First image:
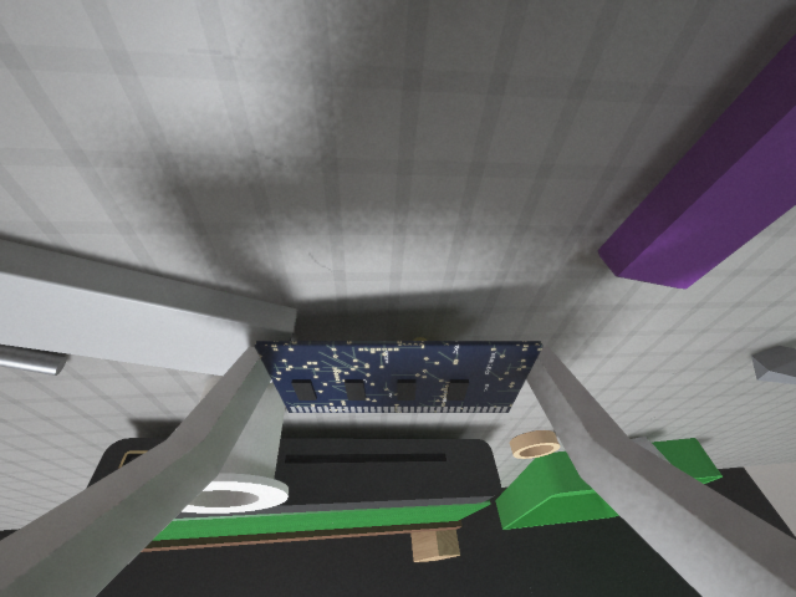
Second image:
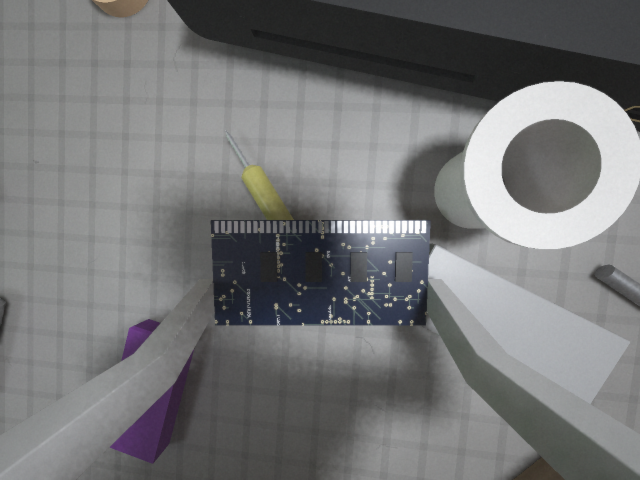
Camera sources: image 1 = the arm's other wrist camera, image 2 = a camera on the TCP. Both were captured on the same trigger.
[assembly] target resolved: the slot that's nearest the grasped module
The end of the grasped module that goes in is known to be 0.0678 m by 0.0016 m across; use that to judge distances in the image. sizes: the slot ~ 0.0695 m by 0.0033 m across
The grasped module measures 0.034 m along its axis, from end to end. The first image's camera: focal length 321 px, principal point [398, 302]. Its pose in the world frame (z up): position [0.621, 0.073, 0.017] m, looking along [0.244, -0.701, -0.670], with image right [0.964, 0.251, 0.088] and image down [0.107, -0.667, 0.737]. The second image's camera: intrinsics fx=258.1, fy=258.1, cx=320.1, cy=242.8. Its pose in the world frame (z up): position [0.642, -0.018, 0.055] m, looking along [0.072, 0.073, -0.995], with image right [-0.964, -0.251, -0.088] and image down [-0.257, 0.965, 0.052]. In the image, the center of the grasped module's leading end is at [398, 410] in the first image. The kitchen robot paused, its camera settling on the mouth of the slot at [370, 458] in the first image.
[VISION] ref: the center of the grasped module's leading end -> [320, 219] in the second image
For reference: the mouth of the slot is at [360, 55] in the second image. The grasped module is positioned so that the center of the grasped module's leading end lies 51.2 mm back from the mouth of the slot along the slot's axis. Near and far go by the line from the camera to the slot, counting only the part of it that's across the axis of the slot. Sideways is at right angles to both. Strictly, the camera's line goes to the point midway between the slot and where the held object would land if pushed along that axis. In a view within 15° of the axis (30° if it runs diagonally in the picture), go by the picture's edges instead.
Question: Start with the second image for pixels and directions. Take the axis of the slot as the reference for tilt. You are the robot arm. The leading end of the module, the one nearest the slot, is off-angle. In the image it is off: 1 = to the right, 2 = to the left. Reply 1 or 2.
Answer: 2
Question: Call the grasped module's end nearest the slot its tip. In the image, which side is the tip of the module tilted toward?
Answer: Left
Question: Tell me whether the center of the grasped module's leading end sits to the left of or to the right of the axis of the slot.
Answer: Right
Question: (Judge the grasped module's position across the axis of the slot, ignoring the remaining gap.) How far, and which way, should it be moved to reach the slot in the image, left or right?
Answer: 0.9 mm left
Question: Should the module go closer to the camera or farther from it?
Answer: Farther
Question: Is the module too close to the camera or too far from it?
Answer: Too close
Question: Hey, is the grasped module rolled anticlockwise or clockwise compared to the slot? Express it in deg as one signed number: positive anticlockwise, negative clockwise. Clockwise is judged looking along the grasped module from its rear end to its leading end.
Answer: -5
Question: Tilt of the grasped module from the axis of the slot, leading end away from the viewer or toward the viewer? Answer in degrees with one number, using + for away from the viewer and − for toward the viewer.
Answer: -1
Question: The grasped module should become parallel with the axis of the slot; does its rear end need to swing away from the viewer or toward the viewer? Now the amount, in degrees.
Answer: Toward, 1°
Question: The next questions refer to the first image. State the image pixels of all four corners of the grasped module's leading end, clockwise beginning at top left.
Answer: [294, 408], [503, 408], [504, 413], [293, 413]
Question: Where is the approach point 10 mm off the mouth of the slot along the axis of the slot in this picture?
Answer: [375, 450]
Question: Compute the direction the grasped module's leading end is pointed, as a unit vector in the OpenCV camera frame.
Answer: [0.00, 0.71, 0.71]
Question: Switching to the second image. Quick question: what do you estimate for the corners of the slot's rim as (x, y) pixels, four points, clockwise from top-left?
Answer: [250, 28], [478, 76], [472, 82], [254, 36]
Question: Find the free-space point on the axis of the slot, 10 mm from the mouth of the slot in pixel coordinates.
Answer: [351, 88]
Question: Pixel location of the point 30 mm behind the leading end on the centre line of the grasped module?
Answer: [320, 313]
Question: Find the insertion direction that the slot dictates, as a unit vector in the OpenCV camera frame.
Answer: [0.25, -0.97, -0.07]
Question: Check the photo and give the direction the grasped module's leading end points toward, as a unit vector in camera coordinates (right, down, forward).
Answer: [0.00, -0.99, -0.10]
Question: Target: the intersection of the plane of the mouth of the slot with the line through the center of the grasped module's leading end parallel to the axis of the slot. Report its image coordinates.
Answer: [364, 51]
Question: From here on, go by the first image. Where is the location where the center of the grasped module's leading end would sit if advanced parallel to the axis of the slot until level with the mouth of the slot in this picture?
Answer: [368, 462]
